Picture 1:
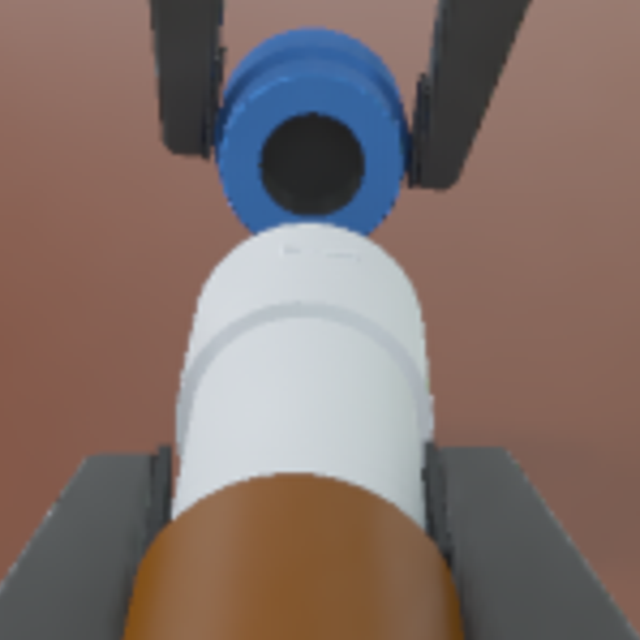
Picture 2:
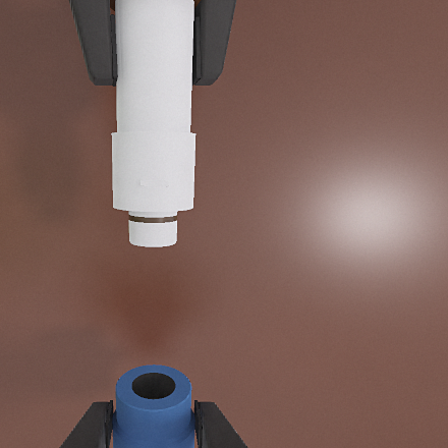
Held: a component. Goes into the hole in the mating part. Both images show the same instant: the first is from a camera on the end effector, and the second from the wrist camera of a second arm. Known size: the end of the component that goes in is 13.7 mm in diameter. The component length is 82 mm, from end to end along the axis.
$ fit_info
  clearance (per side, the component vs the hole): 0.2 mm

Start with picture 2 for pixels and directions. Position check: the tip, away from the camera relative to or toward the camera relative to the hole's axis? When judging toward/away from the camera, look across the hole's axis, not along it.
Away

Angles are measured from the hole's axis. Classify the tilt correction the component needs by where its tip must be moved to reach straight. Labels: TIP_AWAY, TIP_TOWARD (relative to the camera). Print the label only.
TIP_AWAY

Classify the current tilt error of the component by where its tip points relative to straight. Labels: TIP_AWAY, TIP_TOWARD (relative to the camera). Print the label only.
TIP_TOWARD
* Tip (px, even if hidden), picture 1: (310, 294)
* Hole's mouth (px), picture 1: (312, 165)
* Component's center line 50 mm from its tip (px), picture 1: (297, 549)
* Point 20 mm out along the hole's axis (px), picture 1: (312, 205)
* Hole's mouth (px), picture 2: (153, 385)
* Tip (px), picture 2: (152, 242)
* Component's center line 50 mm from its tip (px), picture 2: (154, 51)
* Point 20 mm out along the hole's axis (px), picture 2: (153, 329)
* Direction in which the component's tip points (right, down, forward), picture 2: [-0.01, 0.97, 0.25]
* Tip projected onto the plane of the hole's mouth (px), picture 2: (153, 381)
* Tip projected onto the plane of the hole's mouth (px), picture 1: (310, 180)
